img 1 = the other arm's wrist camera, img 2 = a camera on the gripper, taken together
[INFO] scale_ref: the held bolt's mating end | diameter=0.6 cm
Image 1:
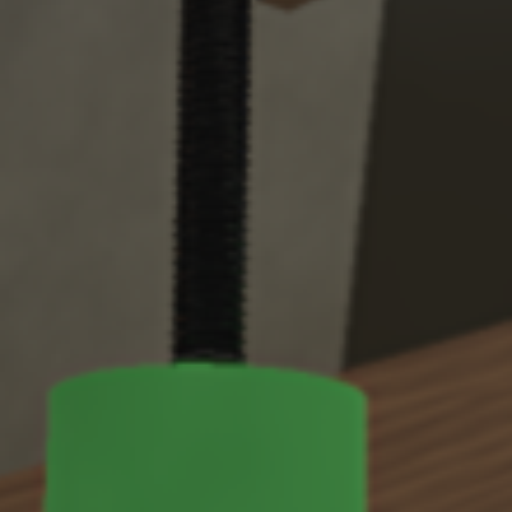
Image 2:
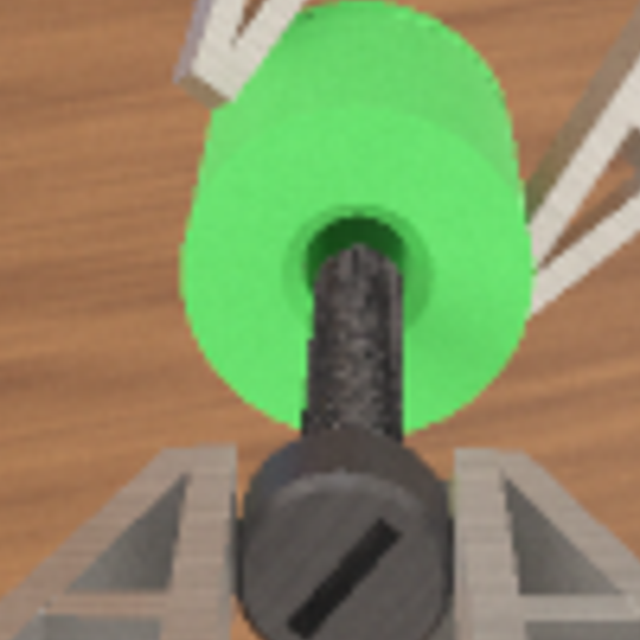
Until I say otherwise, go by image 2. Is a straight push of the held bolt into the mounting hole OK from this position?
Yes. It's lined up and straight, so push it straight in.
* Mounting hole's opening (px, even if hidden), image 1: (206, 399)
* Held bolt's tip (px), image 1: (208, 366)
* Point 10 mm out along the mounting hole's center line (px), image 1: (209, 272)
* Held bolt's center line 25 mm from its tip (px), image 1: (214, 61)
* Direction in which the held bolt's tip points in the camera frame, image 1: [-0.03, 0.96, -0.29]
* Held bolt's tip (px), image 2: (359, 286)
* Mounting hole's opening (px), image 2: (357, 275)
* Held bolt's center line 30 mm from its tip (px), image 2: (347, 496)
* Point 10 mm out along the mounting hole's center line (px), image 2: (356, 333)
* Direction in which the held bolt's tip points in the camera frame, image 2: [0.04, -0.24, 0.97]
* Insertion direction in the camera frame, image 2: [0.02, -0.23, 0.97]
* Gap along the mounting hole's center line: 2.5 mm
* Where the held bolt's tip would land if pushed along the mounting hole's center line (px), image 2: (359, 272)
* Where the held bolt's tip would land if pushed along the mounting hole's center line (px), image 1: (207, 399)

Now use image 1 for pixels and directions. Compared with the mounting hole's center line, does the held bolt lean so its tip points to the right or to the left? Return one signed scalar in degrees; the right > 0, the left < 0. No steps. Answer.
0
